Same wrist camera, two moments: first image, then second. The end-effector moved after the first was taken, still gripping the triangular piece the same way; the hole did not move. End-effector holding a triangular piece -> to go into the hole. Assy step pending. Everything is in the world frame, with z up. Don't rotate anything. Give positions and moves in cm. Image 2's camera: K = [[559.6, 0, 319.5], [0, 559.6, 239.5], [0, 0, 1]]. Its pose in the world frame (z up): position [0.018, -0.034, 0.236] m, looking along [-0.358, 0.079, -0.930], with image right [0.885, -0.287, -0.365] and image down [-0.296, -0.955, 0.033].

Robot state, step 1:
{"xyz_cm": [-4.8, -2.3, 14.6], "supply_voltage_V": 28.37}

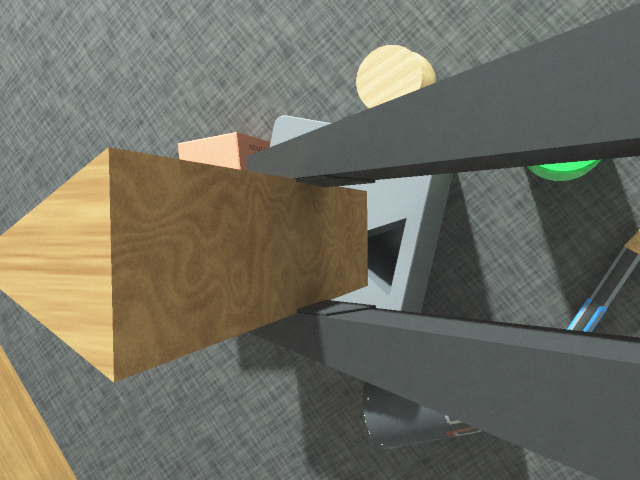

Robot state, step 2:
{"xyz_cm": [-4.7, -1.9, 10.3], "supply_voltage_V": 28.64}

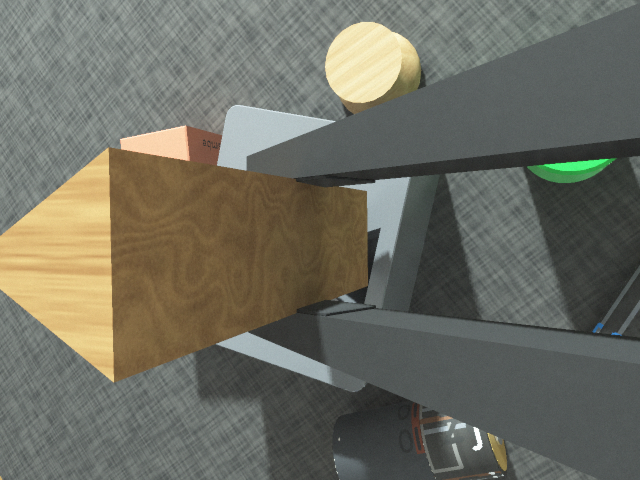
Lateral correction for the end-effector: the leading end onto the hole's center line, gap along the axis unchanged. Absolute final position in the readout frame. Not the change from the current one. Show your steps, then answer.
Now at [-4.7, -1.9, 10.3]
Move by [-0.6, -0.9, 0.0]
x: -4.7 - 0.6 = -5.3
y: -1.9 - 0.9 = -2.8
z: 10.3 + 0.0 = 10.3
Answer: [-5.3, -2.8, 10.3]
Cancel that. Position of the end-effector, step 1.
[-4.8, -2.3, 14.6]
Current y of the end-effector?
-1.9 cm
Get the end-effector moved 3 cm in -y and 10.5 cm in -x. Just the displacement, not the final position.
[-10.5, -3.0, 0.0]
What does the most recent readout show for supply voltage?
28.64 V
